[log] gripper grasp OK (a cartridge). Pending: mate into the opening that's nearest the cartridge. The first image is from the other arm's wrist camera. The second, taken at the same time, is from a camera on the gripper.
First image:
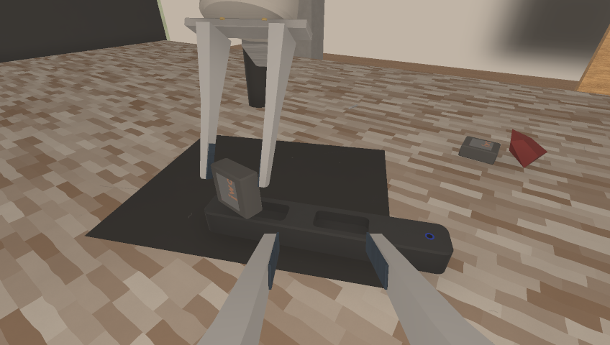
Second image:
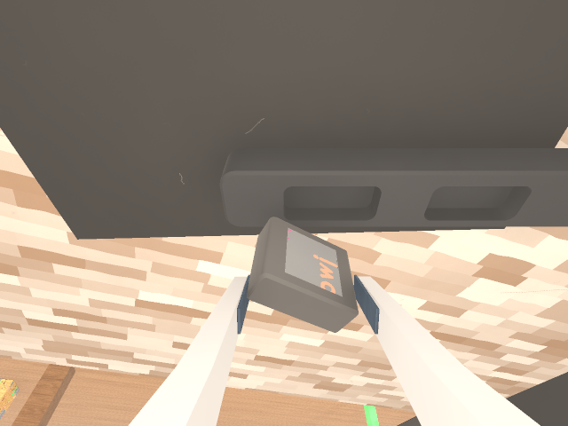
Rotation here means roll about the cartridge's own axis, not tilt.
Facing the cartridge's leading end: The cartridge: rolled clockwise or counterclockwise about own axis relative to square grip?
Counterclockwise

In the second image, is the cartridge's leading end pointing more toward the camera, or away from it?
Away

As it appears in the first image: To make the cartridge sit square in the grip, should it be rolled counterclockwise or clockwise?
Counterclockwise

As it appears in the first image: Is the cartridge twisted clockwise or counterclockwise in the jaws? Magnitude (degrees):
Clockwise, 29°
